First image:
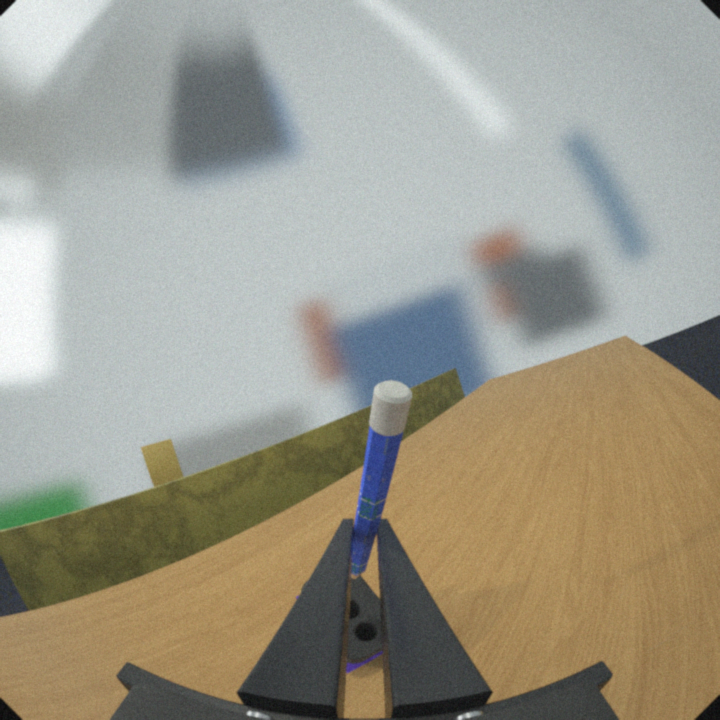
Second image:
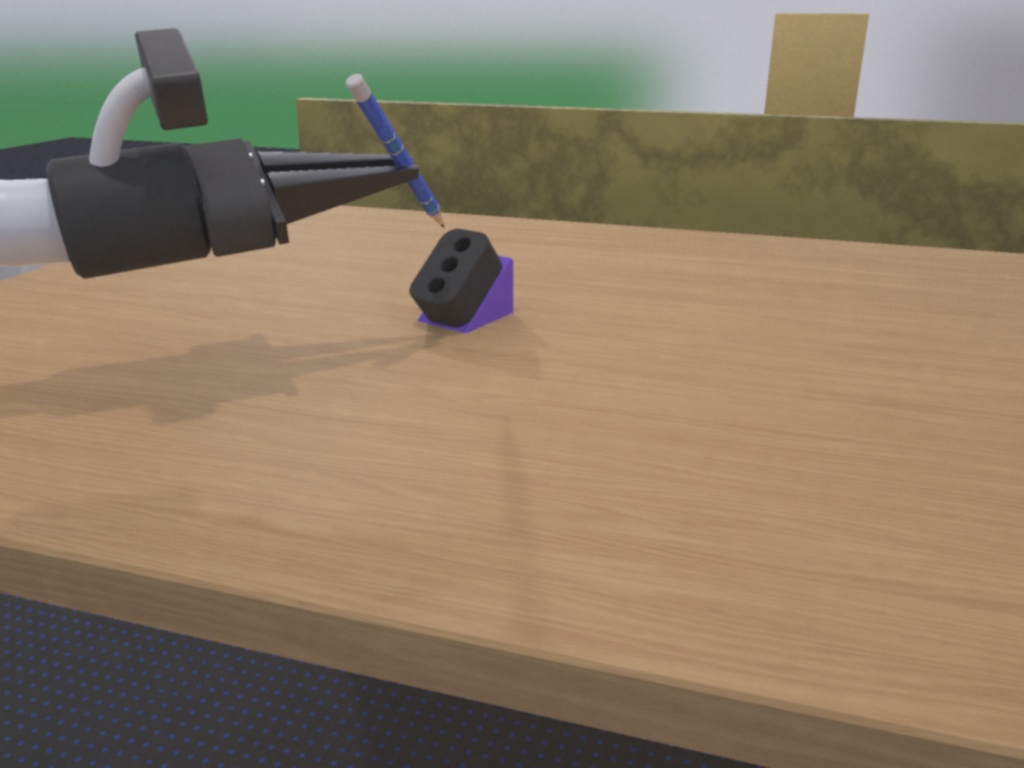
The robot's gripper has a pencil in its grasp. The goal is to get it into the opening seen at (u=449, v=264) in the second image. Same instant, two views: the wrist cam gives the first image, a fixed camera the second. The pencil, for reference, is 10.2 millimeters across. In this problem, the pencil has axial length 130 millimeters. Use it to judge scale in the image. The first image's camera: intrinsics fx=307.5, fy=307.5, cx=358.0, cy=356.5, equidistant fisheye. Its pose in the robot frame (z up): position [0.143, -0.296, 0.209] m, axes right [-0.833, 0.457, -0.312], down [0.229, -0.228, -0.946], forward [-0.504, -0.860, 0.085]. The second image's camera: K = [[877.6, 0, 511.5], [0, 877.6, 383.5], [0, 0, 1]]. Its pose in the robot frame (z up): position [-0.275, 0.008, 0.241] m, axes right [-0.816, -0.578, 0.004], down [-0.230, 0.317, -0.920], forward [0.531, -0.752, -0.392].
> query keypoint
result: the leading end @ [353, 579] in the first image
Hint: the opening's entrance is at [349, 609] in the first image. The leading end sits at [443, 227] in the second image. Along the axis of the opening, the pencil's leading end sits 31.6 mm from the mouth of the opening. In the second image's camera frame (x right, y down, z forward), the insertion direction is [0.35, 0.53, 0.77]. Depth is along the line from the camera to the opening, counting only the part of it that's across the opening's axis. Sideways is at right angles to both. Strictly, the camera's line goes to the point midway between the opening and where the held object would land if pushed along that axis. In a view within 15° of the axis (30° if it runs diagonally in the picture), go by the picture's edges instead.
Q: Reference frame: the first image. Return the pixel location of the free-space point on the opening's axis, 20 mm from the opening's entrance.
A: [349, 601]
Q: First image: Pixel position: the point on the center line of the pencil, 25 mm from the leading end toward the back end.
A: [357, 562]
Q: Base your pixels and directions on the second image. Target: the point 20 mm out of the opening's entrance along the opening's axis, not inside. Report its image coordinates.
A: [437, 245]
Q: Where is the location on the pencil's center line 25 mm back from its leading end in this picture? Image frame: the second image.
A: [428, 203]
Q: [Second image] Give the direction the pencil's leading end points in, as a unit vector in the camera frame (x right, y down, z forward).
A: [0.33, 0.49, 0.81]
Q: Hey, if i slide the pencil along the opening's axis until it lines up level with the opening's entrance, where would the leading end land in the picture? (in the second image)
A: [462, 257]
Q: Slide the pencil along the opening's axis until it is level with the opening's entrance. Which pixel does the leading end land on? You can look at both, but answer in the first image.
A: [352, 595]
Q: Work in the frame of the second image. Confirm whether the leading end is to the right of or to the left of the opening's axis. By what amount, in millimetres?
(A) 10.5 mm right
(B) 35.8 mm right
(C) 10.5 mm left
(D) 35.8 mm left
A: A
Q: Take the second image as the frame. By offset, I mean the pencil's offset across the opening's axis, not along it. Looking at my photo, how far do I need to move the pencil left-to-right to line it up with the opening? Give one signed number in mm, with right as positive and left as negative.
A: -10.5 mm
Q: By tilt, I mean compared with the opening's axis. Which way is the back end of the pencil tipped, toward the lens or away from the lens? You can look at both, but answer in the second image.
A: Toward the lens
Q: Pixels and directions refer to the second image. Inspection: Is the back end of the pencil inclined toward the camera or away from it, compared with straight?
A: The back end is inclined 3.3° toward the camera.
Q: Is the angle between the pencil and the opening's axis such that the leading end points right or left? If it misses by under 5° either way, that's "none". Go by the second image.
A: none
